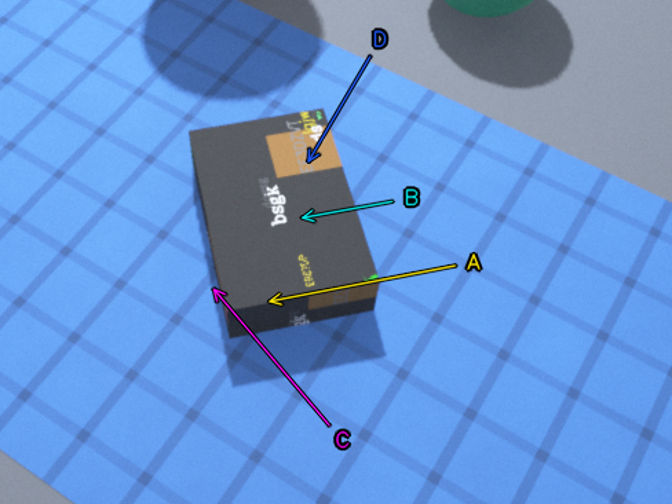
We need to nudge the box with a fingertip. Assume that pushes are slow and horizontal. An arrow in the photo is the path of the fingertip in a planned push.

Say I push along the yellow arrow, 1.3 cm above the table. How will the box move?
It slides, and turns clockwise by about 45° (seen from above).
